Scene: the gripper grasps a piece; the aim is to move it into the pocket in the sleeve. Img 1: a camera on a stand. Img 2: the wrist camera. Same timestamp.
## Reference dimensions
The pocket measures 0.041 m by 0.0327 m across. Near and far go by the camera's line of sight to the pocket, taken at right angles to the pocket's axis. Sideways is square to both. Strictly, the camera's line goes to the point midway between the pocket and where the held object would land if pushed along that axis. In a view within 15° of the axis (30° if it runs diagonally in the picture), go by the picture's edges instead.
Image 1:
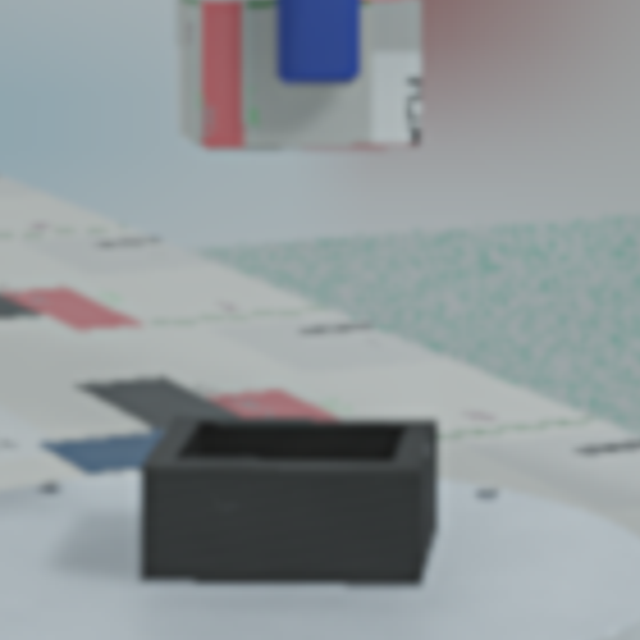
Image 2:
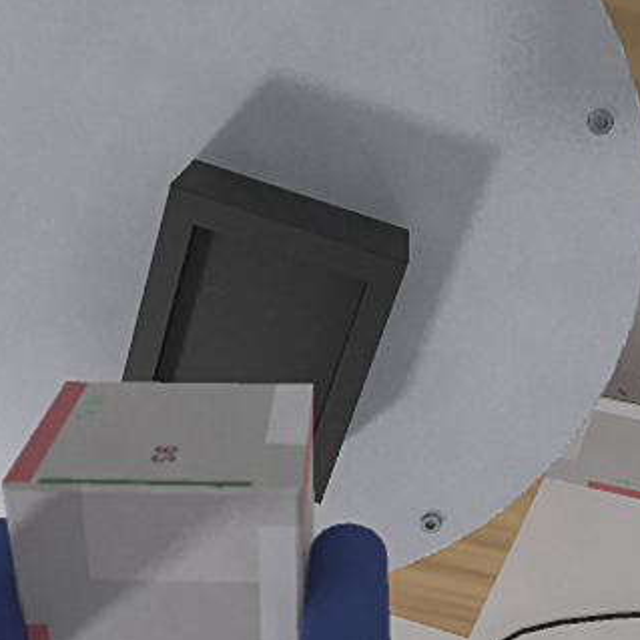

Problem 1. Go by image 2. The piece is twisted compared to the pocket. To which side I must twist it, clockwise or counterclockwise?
Clockwise
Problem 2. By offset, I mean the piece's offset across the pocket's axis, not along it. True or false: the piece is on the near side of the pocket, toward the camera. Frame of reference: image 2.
False
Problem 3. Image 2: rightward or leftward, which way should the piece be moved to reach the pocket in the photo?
leftward
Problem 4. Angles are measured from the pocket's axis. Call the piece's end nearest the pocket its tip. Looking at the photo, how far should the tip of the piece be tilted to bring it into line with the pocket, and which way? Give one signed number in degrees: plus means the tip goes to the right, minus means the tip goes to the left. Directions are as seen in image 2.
3°
